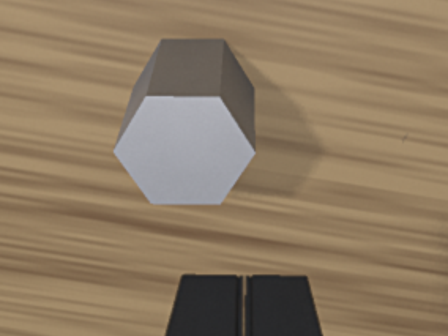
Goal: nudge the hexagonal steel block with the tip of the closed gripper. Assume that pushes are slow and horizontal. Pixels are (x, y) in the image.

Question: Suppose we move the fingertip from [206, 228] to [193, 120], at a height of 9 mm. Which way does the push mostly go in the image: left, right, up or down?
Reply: up

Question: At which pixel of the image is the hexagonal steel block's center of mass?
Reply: [189, 117]

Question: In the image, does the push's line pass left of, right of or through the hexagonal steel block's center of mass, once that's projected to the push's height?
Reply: Through it

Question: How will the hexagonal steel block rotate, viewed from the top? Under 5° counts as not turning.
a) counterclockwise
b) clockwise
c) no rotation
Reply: c
